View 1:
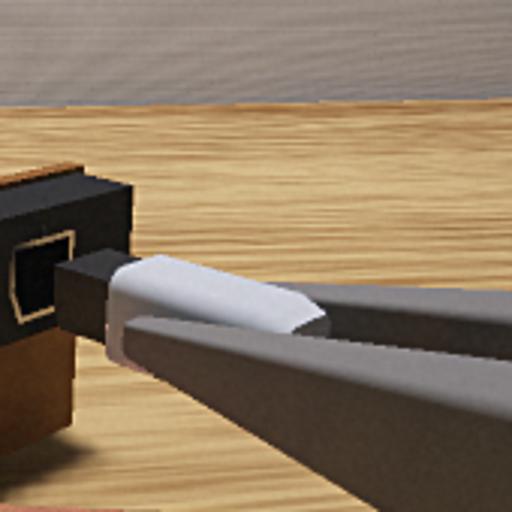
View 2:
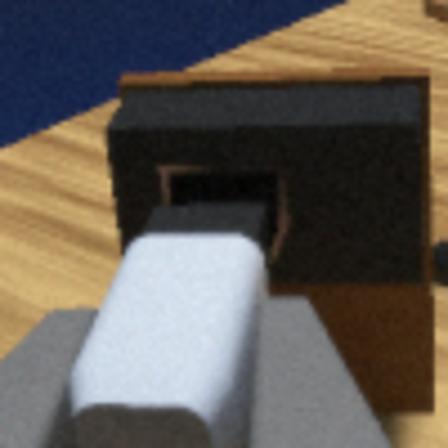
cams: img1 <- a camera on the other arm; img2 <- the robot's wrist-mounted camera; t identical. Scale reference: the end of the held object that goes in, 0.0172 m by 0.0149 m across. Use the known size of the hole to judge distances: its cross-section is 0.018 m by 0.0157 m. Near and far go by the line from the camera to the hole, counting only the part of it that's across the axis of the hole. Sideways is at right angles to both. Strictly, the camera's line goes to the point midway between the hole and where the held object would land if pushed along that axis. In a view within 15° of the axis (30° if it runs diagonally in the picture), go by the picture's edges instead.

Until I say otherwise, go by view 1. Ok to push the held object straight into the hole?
Yes. It's lined up and straight, so guide it straight in.
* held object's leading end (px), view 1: [79, 289]
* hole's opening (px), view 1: [41, 277]
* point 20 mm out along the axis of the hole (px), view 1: [113, 300]
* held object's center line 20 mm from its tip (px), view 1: [155, 314]
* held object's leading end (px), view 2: [215, 247]
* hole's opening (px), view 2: [226, 215]
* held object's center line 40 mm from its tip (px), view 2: [166, 395]
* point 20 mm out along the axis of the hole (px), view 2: [206, 276]
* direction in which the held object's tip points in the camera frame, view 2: [0.01, -0.39, 0.92]
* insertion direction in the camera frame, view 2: [0.01, -0.38, 0.92]
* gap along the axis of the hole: 10.8 mm
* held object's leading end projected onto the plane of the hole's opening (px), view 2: [225, 215]
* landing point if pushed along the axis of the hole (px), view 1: [41, 277]
